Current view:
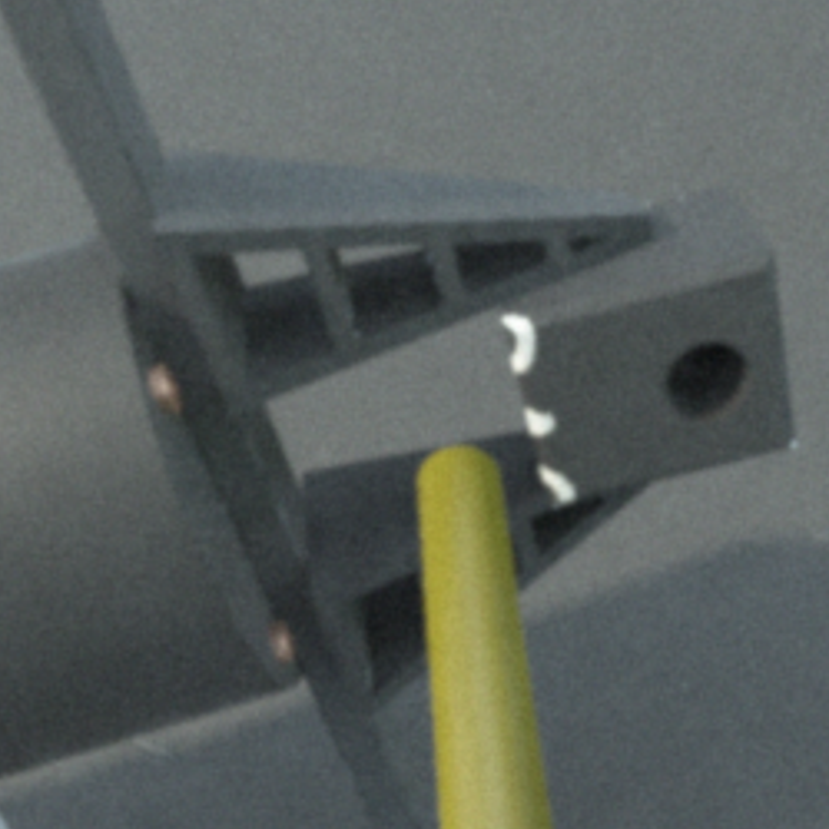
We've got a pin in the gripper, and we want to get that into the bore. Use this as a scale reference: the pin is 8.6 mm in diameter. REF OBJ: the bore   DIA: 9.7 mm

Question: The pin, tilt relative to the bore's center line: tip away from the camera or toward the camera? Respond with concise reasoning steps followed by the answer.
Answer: If it were straight, the pin would be seen about 30° from end-on
It's seen about 35° from end-on
Its tail end leans 35 - 30 = 5° away from the camera, so its tip points toward the camera
Answer: toward
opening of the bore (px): (708, 382)
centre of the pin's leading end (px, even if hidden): (458, 477)
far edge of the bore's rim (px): (714, 420)
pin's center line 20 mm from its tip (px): (471, 599)
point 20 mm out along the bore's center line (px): (746, 471)
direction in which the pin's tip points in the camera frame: [-0.10, -0.67, 0.73]
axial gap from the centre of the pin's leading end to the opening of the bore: 10.2 mm
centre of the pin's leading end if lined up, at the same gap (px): (726, 425)
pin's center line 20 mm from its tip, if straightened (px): (464, 584)
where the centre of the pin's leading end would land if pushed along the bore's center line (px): (456, 431)
